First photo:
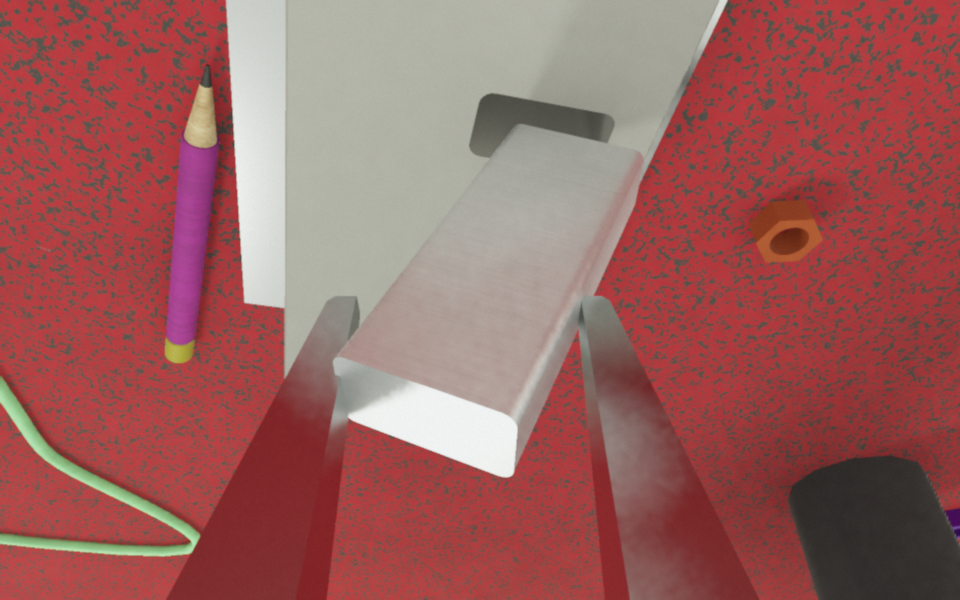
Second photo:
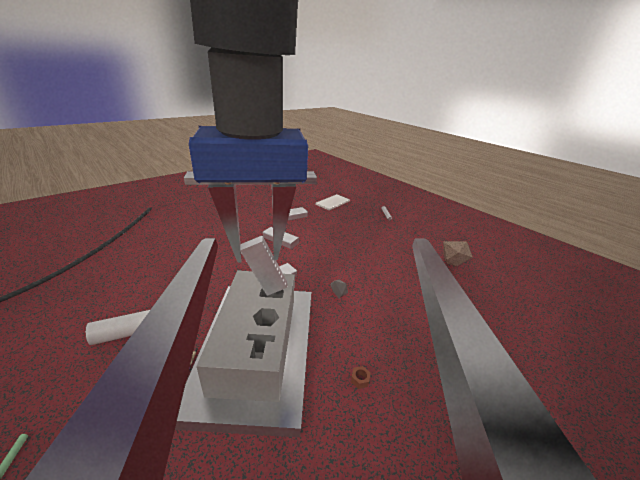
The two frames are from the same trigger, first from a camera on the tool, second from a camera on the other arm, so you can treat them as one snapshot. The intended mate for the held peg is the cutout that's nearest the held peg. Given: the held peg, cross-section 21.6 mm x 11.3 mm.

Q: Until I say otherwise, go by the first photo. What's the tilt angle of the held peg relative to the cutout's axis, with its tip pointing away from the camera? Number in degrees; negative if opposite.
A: 9
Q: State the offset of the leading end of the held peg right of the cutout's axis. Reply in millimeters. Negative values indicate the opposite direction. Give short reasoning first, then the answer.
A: Tip at (573, 167), cutout at (540, 135)
Gap along the axis ≈ 7.1 mm
Pushed straight in, it lands at (569, 141)
Its miss has a component of 28.0 px right
Scale that way ≈ 6.04 px/mm
Offset = 28.0 / 6.04 = 4.6 mm
=> 4.6
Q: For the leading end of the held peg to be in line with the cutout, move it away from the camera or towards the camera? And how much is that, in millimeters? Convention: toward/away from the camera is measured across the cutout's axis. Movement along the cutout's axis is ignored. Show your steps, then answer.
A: The first photo: tip at (573, 167), cutout at (540, 135)
The second photo: tip at (276, 288), cutout at (271, 293)
Let g be the gap along the axis, d the offset away from the first photo's camera, and s the offset to the right in the first photo
s ≈ 4.6 mm
In the first photo it looks 5.6 mm out along the axis: 0.58 g + 0.82 d - 0.03 s = 5.6
In the second photo it looks 4.5 mm out along the axis: 0.74 g - 0.66 d + 0.14 s = 4.5
Solving: g = 7.0 mm, d = 2.0 mm
=> 2.0 mm towards
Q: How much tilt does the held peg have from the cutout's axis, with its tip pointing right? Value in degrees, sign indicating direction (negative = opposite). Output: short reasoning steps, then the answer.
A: Tip at (573, 167)
50 mm back along its center line: (439, 389)
If it were straight, that would be at (612, 439)
The difference has a component of 163.7 px left
At about 8.79 px/mm, that's 163.7 / 8.79 = 18.6 mm
Its back end leans asin(18.6 / 50) = 22° that way, so its tip points right
=> 22
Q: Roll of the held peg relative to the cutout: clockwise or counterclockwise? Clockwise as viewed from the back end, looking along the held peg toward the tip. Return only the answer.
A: Counterclockwise
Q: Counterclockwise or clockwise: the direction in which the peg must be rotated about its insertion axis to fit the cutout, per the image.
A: clockwise
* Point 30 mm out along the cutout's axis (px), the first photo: (553, 263)
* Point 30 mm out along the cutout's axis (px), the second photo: (271, 268)
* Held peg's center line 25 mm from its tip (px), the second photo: (265, 268)
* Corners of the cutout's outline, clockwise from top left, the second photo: (261, 288), (284, 289), (282, 298), (258, 296)
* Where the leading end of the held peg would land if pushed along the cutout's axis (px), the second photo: (276, 293)
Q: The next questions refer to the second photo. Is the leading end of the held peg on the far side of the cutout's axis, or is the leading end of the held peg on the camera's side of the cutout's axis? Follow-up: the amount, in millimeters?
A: 1.0 mm to the camera's side
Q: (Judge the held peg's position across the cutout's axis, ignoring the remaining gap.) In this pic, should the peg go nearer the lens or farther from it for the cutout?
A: Farther
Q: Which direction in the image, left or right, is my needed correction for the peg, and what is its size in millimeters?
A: Left, 5.0 mm
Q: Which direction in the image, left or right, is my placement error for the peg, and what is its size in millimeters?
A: Right, 5.0 mm
